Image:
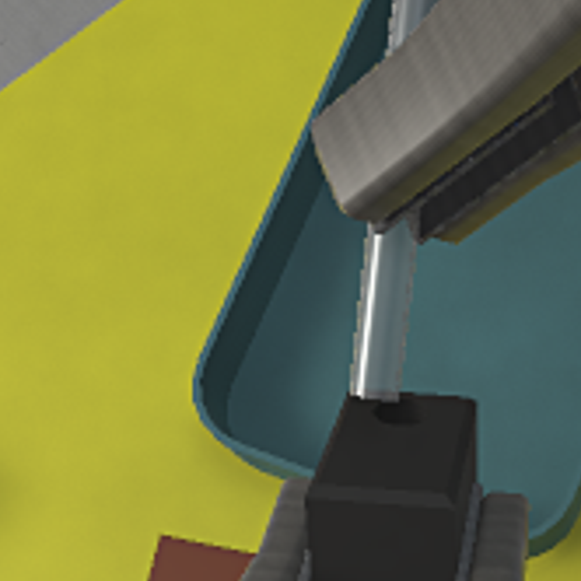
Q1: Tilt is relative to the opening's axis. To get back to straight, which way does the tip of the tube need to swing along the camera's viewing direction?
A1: Away from the camera
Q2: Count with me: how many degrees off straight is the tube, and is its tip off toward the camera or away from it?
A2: 24 degrees, toward the camera.
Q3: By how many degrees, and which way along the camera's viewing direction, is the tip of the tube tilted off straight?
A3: 24° toward the camera
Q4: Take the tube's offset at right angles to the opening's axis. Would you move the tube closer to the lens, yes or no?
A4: No
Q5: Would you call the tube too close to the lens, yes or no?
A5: Yes
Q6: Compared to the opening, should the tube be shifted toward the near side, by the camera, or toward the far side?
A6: Toward the far side, 7.6 mm.
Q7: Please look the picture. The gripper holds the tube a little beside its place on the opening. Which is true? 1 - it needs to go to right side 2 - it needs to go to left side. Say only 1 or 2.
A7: 1
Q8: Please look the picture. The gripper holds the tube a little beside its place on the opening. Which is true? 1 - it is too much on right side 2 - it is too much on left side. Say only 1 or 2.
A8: 2
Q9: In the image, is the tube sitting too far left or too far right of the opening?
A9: Left
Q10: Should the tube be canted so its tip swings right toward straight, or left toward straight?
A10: Right
